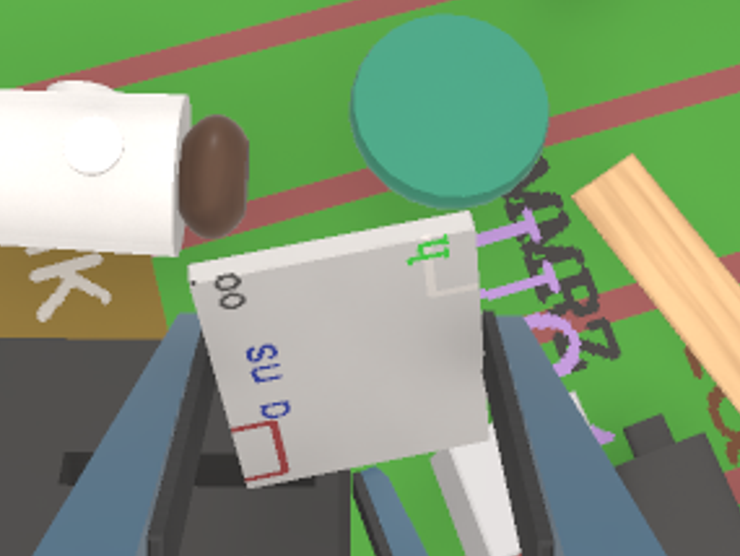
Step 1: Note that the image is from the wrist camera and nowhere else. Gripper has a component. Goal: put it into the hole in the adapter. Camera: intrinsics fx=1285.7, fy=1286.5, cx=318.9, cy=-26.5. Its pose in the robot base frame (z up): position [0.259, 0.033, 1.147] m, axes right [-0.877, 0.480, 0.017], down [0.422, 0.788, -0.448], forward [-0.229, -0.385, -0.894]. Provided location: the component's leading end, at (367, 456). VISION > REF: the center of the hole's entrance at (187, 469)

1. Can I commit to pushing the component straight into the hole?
No. Swing the component's tail end 6 degrees right, pivoting on its leading end. Turn it 9 degrees clockwise, as seen from its tail end. Shift the component 17.8 mm left and 2.1 mm farther from the camera. Then push it straight in.
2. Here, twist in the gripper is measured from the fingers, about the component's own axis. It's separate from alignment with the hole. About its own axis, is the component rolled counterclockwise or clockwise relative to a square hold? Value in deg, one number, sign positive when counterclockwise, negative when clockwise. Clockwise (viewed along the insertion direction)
9
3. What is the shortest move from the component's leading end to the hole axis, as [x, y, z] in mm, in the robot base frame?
[15.5, -8.9, -0.8]
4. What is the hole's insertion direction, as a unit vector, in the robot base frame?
[0.17, 0.38, -0.91]
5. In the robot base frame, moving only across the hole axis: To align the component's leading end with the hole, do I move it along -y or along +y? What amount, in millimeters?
-y, 8.9 mm
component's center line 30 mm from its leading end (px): (333, 260)
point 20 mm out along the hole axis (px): (170, 350)
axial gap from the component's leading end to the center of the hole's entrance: 3.1 mm
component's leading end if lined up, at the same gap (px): (185, 452)
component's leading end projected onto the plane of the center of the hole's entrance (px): (367, 473)
